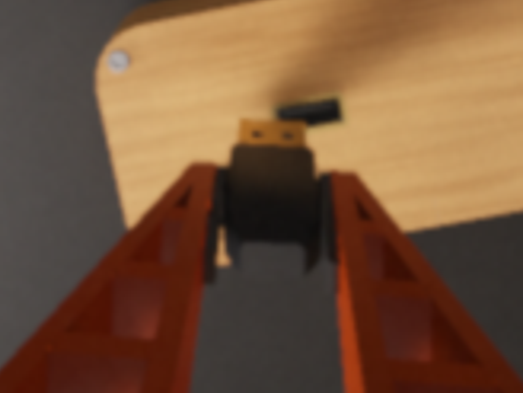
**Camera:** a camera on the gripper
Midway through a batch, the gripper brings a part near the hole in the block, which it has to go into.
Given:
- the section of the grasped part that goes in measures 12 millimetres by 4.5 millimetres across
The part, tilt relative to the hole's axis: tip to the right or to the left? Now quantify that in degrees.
Left, 1°

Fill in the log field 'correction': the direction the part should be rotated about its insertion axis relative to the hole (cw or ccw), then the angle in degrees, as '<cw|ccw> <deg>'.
ccw 14

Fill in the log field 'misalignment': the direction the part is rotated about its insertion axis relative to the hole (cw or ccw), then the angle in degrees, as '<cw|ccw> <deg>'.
cw 14

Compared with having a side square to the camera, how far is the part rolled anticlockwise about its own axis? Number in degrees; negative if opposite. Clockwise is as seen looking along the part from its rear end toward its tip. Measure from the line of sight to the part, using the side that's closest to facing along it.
-2
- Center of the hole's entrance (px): (309, 115)
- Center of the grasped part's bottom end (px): (271, 131)
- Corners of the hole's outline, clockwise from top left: (274, 109), (338, 96), (344, 121), (279, 134)
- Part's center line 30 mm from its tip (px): (272, 234)
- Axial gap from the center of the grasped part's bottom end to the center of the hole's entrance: 5 mm
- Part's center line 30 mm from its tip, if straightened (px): (270, 230)
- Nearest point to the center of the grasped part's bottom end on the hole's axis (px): (310, 126)
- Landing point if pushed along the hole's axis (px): (272, 120)
